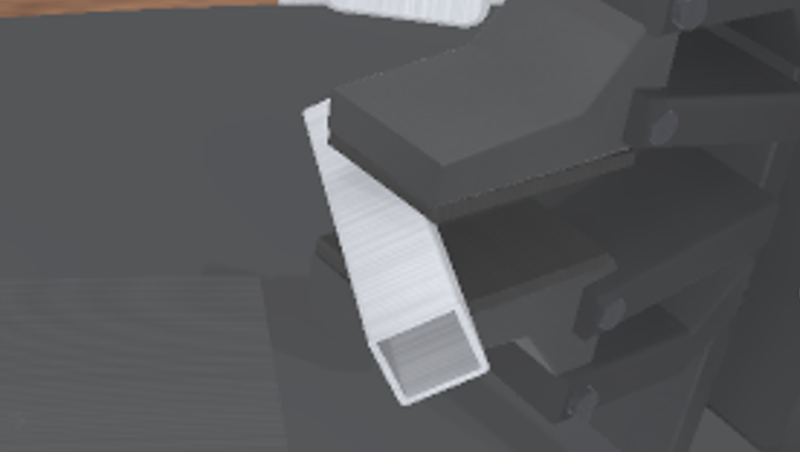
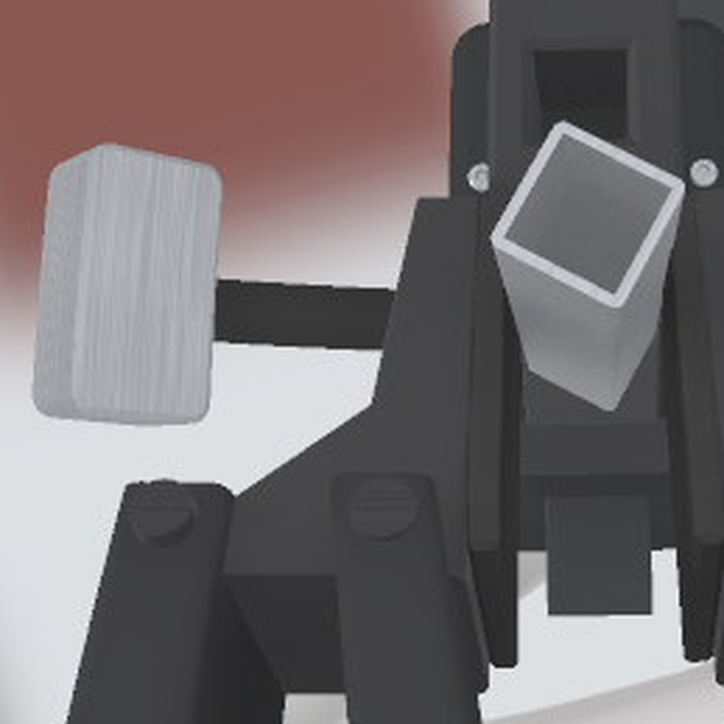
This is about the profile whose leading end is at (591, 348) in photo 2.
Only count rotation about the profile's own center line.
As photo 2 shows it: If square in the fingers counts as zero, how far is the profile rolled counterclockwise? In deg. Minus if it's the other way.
-29.7
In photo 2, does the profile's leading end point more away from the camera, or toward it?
Away
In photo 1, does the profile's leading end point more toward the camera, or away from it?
Toward
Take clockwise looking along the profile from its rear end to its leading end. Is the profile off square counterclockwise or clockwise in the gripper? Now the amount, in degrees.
29.7° clockwise
